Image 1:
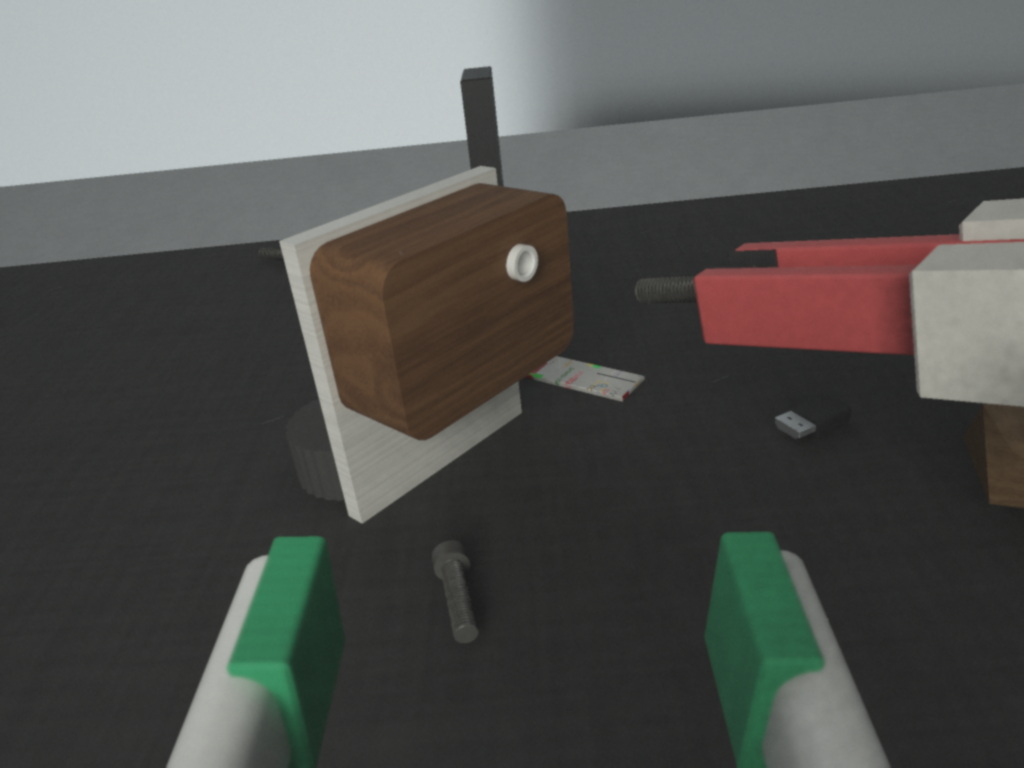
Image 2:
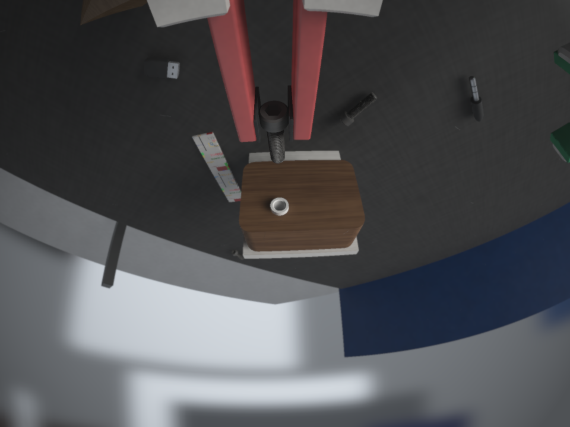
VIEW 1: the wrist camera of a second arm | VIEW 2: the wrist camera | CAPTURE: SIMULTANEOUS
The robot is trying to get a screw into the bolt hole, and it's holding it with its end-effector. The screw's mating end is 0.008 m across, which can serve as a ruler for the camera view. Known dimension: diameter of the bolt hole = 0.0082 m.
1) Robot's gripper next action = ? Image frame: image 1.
Tilt the screw's tail end 12° toward the bottom of the picture and 5° further from the camera, pivoting on its leading end. Shift the screw 0.6 mm further from the camera. Then slide it straight in.

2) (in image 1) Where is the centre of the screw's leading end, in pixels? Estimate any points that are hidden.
(641, 291)

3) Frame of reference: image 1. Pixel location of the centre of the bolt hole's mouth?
(526, 263)

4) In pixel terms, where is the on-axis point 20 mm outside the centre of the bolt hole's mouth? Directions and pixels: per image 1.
(571, 273)

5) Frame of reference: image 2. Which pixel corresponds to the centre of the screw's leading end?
(277, 157)

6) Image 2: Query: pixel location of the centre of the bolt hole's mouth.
(279, 205)

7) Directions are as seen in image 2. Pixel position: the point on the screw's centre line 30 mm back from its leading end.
(274, 123)

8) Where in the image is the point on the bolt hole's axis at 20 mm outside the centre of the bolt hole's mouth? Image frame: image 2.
(278, 188)

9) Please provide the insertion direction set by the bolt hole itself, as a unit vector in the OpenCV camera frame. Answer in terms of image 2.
[0.01, 0.50, 0.86]

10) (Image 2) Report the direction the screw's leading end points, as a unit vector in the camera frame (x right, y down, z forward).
[0.02, 0.29, 0.96]

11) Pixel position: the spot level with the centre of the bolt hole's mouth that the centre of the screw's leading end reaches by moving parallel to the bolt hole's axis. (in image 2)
(280, 205)

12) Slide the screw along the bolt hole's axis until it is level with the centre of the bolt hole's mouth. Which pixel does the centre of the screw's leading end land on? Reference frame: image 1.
(524, 264)
